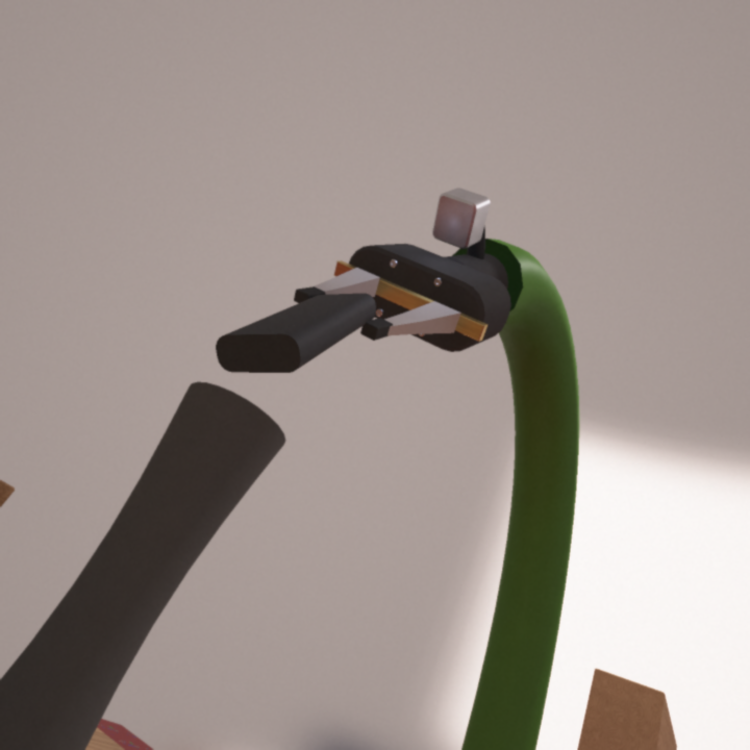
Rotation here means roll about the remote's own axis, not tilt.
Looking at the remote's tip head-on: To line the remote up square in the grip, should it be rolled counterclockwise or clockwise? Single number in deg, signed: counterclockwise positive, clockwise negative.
-22

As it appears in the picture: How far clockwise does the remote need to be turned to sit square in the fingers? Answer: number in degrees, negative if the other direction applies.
22
